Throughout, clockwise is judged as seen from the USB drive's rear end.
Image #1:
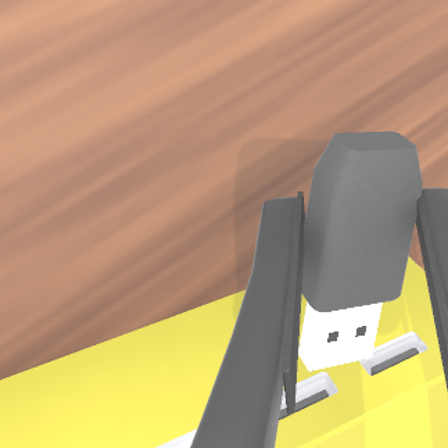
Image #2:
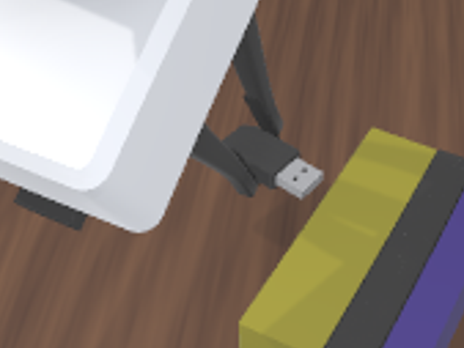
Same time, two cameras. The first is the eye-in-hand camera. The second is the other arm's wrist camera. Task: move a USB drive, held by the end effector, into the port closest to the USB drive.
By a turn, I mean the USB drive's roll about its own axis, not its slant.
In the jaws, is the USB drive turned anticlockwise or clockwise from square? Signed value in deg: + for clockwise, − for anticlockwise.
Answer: -28

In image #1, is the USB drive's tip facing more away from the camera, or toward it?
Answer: Away

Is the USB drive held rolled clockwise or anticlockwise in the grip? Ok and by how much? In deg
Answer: 28° anticlockwise
